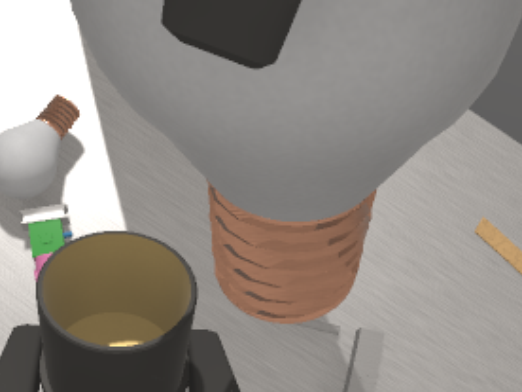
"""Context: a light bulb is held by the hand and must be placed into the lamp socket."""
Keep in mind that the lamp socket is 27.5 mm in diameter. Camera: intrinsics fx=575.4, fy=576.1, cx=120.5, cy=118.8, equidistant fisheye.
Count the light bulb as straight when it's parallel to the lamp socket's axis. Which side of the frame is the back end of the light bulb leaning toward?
Left
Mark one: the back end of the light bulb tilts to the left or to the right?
left
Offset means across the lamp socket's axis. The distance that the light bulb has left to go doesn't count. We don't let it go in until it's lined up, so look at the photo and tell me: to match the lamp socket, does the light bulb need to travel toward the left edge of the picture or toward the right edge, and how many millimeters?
Toward the left edge, 29.4 mm
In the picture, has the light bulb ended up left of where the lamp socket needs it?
No
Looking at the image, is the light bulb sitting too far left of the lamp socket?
No
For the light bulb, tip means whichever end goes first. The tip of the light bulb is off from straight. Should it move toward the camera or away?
toward
